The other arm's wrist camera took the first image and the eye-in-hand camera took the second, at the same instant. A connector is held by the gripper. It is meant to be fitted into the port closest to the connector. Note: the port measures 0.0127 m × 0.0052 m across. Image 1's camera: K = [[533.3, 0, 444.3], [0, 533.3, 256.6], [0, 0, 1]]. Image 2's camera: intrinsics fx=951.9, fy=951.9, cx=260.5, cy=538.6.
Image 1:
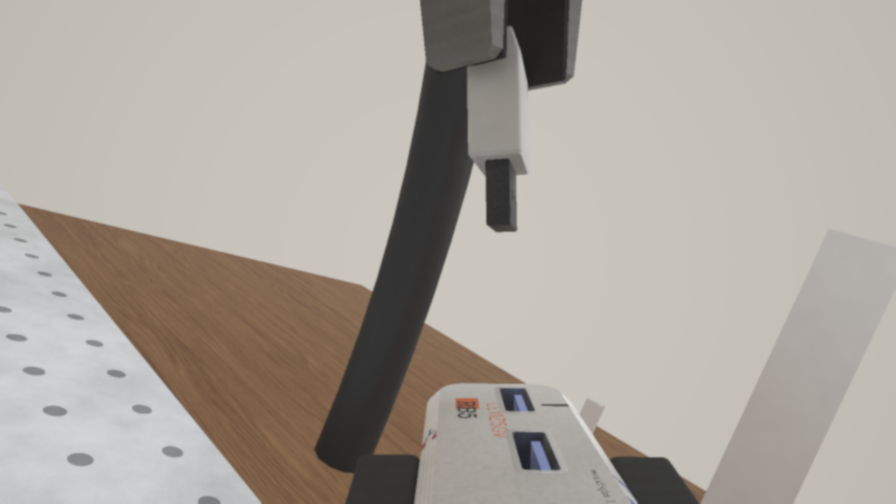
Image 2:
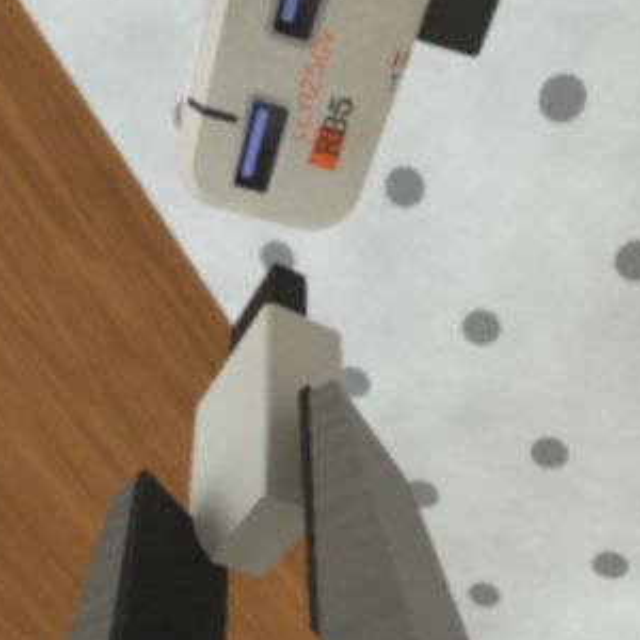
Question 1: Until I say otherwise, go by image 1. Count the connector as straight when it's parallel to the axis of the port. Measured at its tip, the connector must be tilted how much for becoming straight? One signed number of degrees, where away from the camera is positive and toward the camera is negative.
+8°
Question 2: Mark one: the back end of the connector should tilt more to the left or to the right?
right
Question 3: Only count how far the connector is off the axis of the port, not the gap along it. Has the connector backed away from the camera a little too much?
Yes
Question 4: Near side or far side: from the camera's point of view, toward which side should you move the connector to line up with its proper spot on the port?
Near side
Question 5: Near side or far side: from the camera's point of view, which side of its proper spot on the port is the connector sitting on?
Far side
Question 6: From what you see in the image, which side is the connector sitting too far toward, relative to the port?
The left
